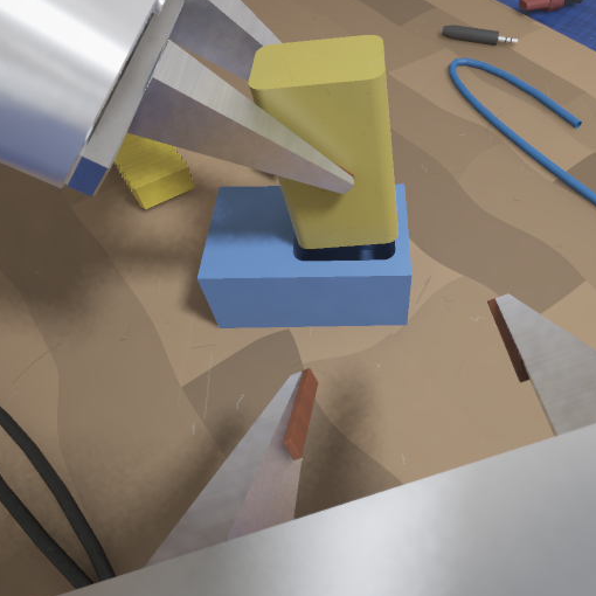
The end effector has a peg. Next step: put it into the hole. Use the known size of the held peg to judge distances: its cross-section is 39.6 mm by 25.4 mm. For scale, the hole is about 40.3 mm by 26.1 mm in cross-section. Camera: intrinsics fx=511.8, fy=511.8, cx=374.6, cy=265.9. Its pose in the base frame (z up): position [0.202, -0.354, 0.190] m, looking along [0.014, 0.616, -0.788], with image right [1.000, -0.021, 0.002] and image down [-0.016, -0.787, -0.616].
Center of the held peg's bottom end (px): (348, 222)
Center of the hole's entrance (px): (344, 235)
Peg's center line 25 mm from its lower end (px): (339, 174)
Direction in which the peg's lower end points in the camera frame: [0.09, 0.63, 0.78]
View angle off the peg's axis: 44.5 degrees
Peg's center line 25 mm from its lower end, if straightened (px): (345, 175)
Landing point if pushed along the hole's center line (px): (348, 228)
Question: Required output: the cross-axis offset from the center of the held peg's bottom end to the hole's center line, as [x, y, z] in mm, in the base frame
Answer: [-1.6, -3.7, 0.0]
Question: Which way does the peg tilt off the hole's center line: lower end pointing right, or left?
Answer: Right
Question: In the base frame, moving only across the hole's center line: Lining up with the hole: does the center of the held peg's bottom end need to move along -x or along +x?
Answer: -x
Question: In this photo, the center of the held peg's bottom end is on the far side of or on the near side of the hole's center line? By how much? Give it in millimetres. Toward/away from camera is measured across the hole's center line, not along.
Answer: 4 mm to the far side
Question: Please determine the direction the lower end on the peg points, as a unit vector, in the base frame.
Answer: [0.09, -0.02, -1.00]
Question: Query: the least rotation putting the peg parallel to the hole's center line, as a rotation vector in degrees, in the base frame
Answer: [1, 5, 0]
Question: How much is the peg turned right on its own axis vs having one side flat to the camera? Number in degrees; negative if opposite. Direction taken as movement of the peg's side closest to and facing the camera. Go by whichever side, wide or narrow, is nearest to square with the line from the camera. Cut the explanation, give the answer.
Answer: -8.5
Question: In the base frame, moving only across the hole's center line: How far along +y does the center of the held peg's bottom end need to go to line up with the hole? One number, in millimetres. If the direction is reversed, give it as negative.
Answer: -4
